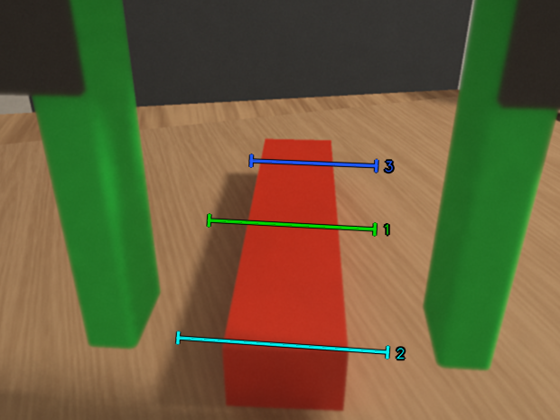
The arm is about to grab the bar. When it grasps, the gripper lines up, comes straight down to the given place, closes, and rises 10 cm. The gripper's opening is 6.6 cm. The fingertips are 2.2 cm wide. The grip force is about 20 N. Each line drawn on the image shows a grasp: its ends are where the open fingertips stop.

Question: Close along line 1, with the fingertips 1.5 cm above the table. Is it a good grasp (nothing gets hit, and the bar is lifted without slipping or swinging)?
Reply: Yes
